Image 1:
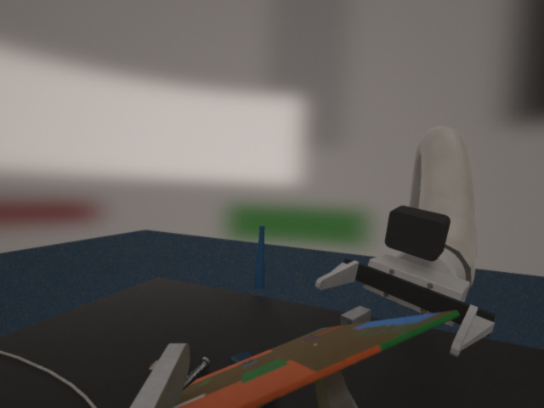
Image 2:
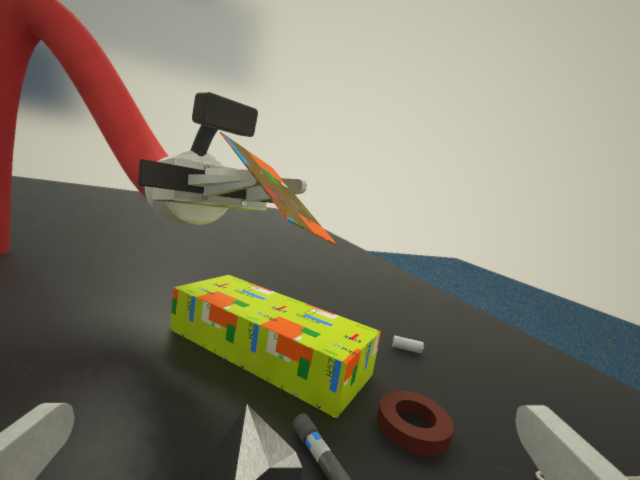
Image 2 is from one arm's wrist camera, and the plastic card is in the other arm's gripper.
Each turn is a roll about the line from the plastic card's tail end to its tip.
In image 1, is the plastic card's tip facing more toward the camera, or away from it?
Away
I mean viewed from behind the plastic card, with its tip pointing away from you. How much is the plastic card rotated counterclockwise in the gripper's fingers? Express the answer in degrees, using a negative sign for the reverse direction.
20.0
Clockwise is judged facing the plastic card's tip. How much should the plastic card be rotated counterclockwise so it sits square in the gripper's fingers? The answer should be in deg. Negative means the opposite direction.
20.0
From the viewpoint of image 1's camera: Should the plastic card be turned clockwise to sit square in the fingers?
Yes
